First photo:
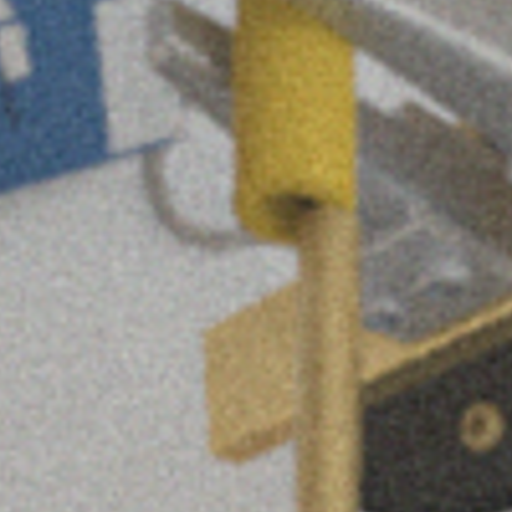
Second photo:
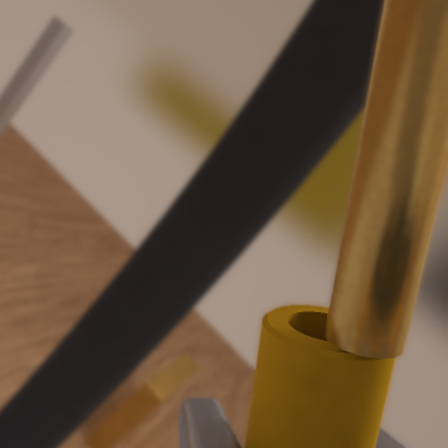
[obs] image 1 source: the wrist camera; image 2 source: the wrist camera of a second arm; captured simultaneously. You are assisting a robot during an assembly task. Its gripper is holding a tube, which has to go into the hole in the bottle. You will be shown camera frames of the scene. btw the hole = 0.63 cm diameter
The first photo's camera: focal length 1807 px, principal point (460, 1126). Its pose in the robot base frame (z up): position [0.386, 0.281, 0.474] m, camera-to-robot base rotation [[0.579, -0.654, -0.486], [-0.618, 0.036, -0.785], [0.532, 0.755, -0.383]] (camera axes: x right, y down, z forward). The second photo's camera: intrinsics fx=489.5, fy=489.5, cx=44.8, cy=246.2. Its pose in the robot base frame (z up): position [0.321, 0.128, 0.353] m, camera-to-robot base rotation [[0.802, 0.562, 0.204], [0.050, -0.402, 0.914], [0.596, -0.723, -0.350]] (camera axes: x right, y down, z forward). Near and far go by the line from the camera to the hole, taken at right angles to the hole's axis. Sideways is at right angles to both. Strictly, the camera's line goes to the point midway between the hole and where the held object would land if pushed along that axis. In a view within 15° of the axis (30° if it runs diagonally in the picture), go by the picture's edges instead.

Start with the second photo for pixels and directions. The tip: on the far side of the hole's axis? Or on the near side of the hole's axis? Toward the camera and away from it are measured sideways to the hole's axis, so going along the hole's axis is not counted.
Near side

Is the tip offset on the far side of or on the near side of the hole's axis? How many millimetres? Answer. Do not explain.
2 mm to the near side

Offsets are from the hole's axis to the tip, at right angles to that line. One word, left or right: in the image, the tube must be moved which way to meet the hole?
left

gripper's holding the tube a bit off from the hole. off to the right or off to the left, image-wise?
to the right

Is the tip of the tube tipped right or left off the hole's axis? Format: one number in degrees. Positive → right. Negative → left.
0
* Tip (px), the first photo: (329, 227)
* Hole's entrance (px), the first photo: (293, 214)
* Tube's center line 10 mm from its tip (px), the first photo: (328, 337)
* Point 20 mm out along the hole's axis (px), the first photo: (290, 437)
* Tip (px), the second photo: (362, 341)
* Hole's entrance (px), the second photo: (326, 326)
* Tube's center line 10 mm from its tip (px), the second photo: (387, 222)
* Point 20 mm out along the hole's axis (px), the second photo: (370, 87)
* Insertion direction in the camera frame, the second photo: [0.00, 0.96, 0.29]
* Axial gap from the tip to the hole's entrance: 0 mm
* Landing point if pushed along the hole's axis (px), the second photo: (362, 343)
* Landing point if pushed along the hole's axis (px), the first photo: (329, 225)
